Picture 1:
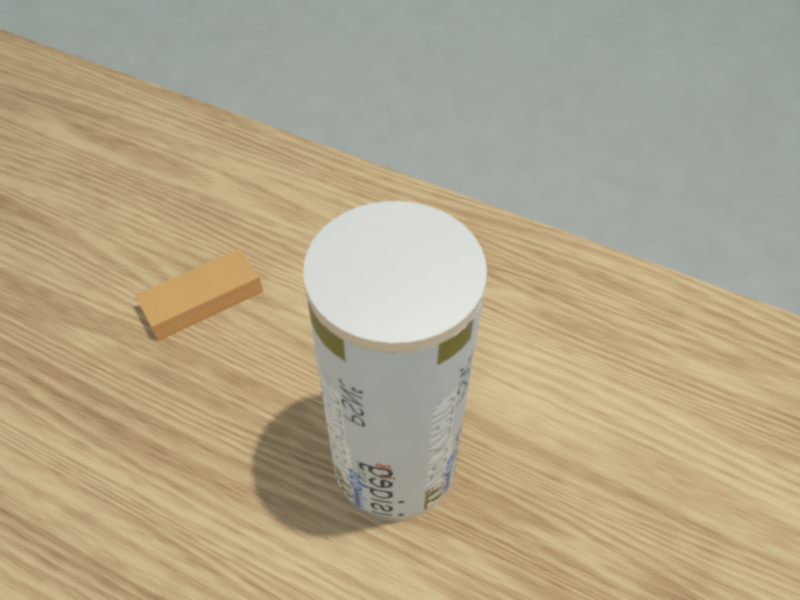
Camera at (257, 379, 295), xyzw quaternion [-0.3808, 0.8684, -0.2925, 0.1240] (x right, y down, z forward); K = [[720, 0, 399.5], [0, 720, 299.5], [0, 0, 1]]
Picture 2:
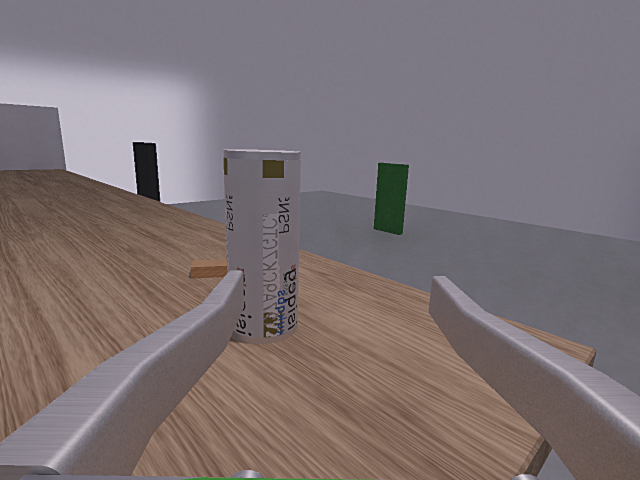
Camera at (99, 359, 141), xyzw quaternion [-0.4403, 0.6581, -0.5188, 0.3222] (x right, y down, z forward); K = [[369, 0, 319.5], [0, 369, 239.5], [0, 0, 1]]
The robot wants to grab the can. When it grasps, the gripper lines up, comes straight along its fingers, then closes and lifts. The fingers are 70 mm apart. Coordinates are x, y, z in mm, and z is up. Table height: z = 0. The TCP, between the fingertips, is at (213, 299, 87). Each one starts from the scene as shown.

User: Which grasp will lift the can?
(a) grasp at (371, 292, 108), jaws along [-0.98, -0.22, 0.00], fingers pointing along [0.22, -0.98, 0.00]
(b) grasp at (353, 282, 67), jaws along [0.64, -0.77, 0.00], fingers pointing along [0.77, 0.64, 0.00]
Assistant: (b)
